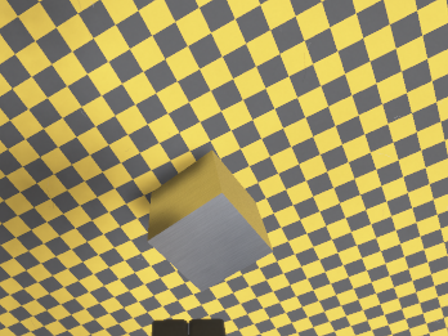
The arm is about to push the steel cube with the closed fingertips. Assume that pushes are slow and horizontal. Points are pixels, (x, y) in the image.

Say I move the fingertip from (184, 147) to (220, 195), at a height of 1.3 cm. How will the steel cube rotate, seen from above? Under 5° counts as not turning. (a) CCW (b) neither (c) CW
c
